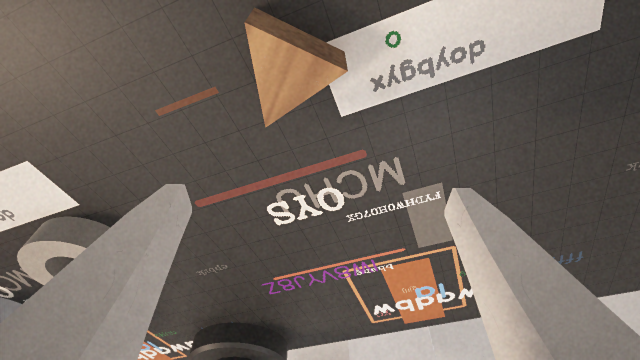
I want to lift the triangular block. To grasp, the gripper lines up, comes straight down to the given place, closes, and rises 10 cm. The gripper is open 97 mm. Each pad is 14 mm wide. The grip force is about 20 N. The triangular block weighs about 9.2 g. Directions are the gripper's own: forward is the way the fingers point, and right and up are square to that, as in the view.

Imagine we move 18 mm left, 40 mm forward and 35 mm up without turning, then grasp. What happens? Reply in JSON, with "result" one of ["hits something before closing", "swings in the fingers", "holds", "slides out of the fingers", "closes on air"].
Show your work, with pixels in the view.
Open fingertips: (154, 62) and (397, 67)
Their height above the table: 10 mm
Way in: clear.
The fingers overlap it by 11 mm from their tips.
Width at the pads: 35 mm
Once gripped, the pads press on it head-on.
Weight: about 9.2 g
Center of mass: (288, 66), 5 mm horizontally from the middle of where it's gripped
The pads can hold that.
Answer: {"result": "holds"}
